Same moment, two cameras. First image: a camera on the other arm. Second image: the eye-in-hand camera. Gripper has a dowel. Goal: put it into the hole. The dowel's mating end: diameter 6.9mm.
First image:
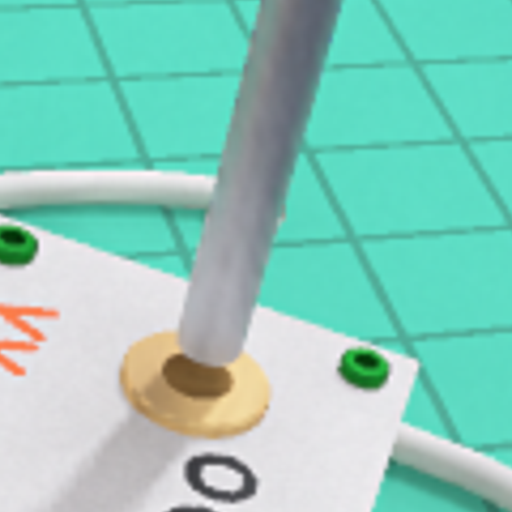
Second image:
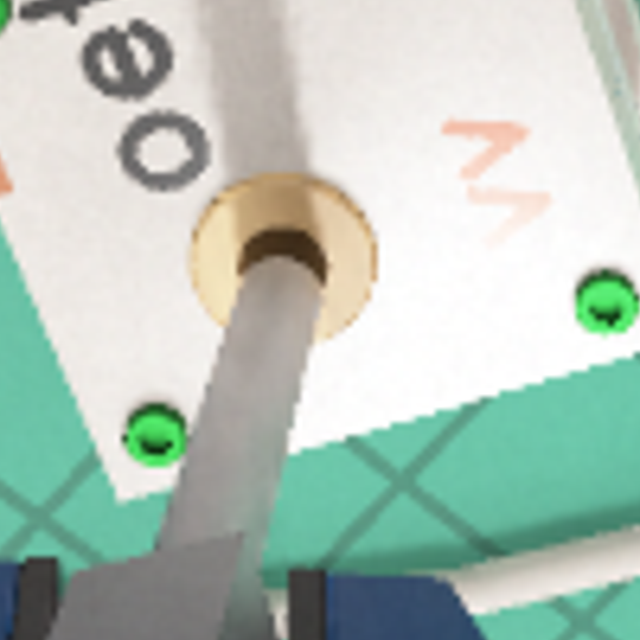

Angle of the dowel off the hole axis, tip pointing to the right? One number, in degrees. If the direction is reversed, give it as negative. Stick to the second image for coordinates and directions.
4

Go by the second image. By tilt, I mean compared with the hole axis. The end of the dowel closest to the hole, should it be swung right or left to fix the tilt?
It should be swung left.

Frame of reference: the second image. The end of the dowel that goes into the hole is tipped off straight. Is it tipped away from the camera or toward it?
away

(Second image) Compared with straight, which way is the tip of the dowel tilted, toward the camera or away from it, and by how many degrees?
Away from the camera, 5°
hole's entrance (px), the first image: (197, 375)
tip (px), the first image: (209, 341)
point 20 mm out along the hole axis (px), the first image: (239, 215)
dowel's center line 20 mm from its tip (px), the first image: (250, 190)
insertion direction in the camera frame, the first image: [-0.26, 0.68, 0.69]
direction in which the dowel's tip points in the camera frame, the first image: [-0.26, 0.60, 0.76]
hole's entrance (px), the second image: (282, 267)
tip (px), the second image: (280, 297)
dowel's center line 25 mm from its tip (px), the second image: (242, 429)
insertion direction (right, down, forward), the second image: [0.04, -0.32, 0.95]
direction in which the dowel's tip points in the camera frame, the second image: [0.09, -0.24, 0.97]
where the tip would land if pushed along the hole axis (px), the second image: (282, 274)
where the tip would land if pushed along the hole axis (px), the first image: (201, 373)
